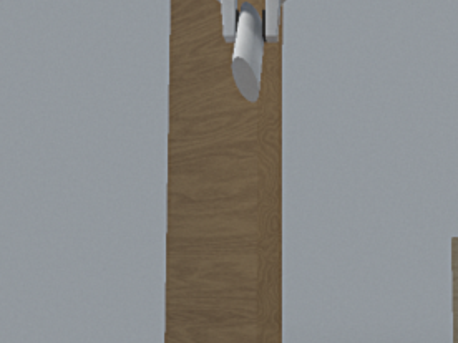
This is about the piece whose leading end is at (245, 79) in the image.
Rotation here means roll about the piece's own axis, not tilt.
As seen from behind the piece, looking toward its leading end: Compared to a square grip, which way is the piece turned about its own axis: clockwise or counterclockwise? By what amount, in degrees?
Clockwise, 20°
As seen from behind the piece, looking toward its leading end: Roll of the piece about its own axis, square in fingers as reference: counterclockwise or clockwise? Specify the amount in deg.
Clockwise, 20°
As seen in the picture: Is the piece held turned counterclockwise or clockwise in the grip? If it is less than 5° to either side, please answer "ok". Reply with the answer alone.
Counterclockwise
